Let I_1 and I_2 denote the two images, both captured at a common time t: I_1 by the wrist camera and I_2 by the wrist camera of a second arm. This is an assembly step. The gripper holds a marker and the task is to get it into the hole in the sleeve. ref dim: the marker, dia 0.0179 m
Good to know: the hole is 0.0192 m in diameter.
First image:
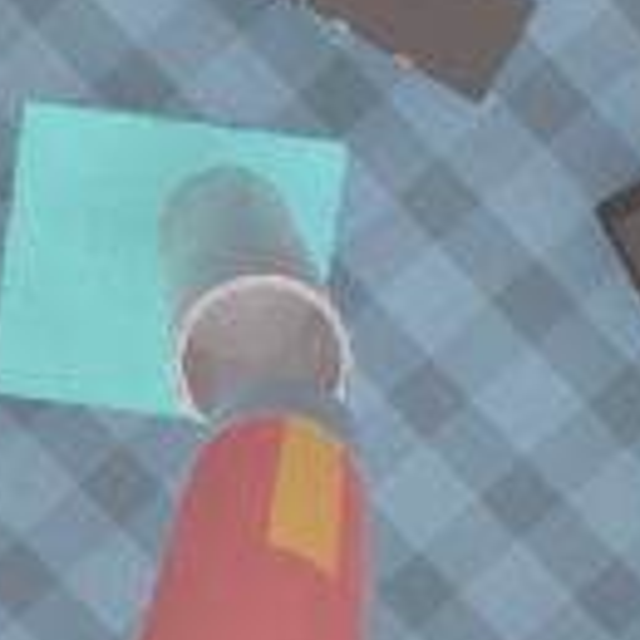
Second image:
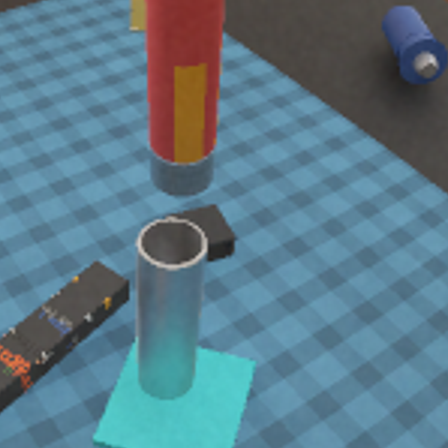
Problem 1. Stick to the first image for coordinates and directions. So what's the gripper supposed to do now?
Swing the marker's tail end 7.8 degrees to the right and 2.6 degrees further from the camera, pivoting on its leading end. Move the marker 1.9 mm nearer to the camera. Then slide it straight in.
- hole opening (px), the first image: [262, 363]
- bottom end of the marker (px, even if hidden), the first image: [283, 455]
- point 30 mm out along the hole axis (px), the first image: [285, 447]
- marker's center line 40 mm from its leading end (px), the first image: [257, 613]
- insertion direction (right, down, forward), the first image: [0.00, -0.12, 0.99]
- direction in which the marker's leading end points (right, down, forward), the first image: [0.14, -0.11, 0.98]
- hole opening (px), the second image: [172, 241]
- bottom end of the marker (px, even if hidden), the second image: [182, 175]
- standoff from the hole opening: 27.0 mm
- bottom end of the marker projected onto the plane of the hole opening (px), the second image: [178, 242]
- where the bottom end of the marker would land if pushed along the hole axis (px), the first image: [262, 379]
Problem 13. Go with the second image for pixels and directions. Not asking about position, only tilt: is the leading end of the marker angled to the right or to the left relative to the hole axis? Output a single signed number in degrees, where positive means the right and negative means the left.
1.4
